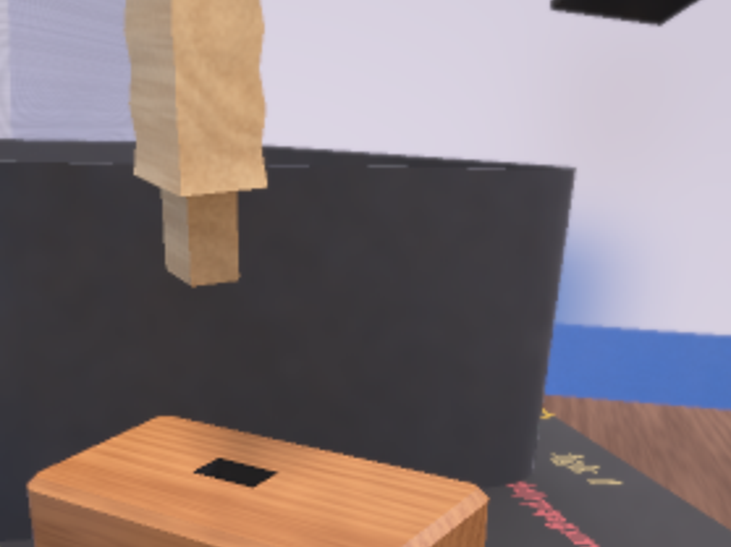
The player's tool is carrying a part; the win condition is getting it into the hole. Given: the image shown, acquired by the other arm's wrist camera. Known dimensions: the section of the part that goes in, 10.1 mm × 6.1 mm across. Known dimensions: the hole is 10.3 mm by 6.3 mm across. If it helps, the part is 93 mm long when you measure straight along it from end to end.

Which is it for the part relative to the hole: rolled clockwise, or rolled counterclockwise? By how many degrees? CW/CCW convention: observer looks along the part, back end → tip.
34° clockwise
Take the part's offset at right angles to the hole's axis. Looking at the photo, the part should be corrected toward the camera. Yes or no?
No
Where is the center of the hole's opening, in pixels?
(235, 472)
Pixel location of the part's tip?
(201, 275)
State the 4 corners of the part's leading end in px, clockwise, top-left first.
(167, 270), (211, 264), (237, 280), (191, 286)
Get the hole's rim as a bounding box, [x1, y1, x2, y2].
[191, 457, 279, 488]
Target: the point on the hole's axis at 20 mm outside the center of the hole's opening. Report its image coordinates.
(230, 328)
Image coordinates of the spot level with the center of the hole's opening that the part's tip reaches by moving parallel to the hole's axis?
(211, 483)
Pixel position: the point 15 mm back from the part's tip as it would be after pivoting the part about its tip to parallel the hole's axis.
(195, 146)
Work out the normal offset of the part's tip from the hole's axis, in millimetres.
5
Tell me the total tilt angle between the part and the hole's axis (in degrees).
0
